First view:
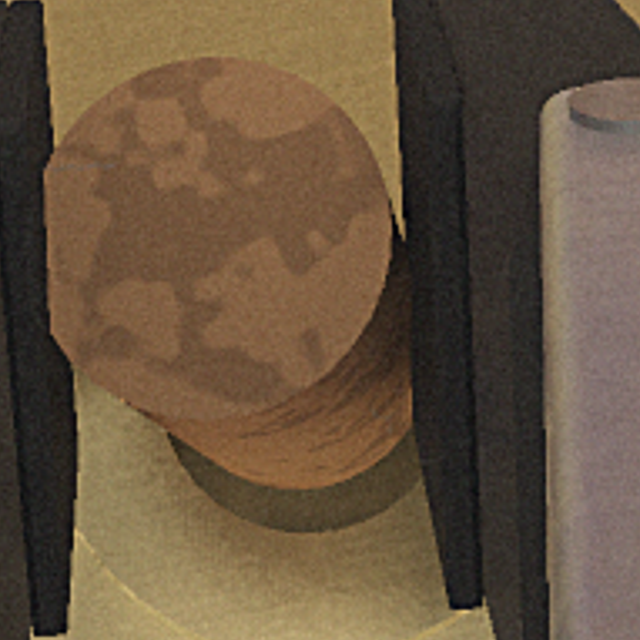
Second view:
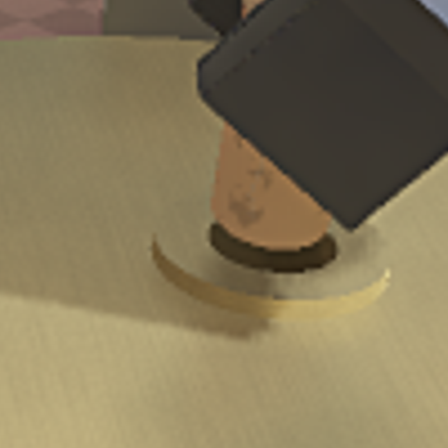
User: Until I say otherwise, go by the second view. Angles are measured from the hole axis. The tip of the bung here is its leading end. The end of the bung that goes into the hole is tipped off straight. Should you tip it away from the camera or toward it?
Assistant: toward
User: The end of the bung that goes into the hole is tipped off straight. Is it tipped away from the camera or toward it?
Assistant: away
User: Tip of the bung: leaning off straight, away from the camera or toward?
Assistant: Away
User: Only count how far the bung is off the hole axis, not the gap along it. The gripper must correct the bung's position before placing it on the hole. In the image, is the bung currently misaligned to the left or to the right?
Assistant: To the left
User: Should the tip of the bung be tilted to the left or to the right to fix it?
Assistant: The tip should be tilted to the right.
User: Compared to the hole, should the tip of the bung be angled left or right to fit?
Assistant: Right.
